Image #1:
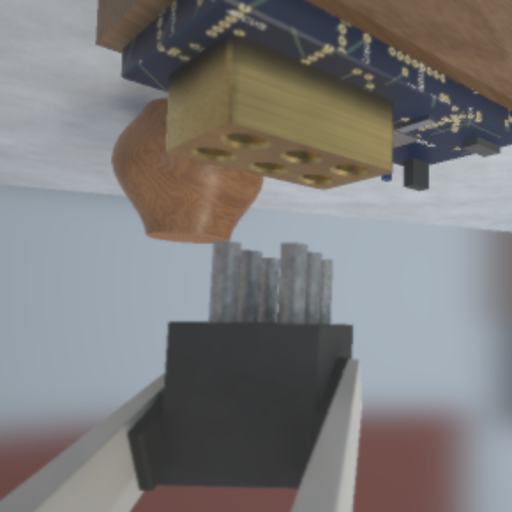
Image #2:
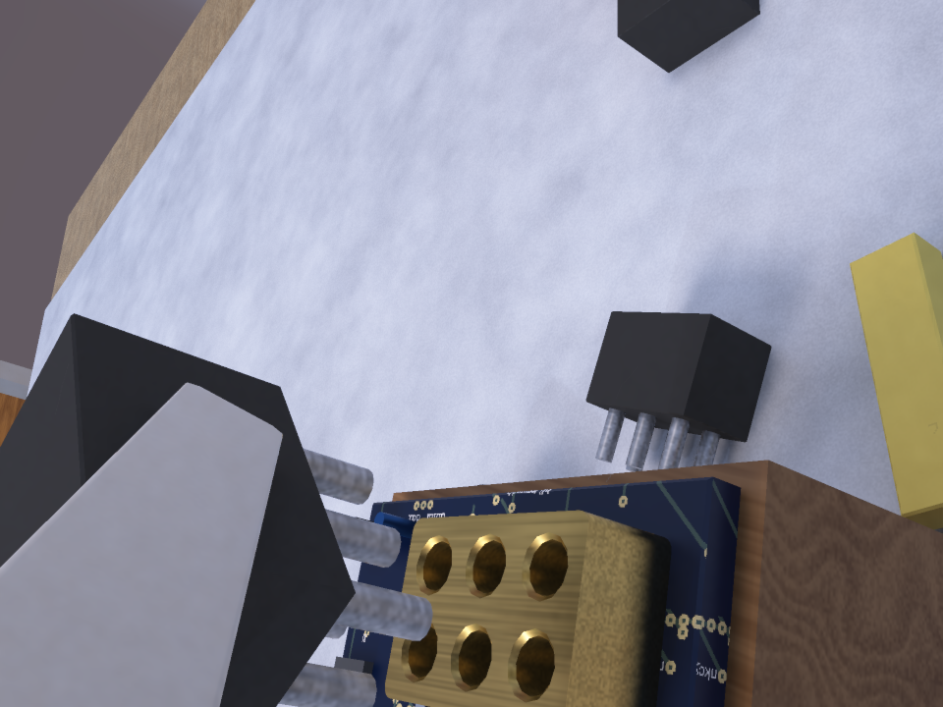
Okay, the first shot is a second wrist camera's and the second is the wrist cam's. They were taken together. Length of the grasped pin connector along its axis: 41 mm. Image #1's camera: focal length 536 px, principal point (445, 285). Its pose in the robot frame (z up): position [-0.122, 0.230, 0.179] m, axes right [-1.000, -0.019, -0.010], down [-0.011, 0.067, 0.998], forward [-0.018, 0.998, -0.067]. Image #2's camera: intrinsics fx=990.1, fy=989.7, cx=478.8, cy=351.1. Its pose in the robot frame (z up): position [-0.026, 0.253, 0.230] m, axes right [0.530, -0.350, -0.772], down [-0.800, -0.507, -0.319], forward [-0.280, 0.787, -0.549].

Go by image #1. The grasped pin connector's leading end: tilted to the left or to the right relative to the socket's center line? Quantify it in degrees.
1° right
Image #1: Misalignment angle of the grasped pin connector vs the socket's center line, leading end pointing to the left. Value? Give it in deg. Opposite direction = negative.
-1
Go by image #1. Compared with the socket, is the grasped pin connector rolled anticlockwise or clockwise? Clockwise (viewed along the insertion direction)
Clockwise
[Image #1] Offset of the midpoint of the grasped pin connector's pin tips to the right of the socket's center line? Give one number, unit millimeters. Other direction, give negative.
0
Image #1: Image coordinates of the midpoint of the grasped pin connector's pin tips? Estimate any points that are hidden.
(280, 252)
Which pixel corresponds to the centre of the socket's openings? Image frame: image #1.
(285, 163)
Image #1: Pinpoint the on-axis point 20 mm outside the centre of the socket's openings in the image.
(282, 259)
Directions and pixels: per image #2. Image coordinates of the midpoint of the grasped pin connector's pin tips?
(363, 584)
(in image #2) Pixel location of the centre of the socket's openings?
(478, 610)
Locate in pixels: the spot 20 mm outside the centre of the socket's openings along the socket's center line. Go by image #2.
(351, 582)
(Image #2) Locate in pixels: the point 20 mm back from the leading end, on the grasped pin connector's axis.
(215, 548)
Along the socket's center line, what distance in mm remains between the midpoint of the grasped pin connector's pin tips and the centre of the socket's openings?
19 mm
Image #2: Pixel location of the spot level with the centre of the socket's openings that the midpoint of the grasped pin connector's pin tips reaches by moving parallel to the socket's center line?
(480, 610)
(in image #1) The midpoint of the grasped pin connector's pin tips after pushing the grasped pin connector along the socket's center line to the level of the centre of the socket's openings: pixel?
(283, 162)
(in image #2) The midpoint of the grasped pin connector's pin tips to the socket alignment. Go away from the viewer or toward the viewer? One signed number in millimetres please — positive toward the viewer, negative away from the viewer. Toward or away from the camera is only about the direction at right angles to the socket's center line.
-1
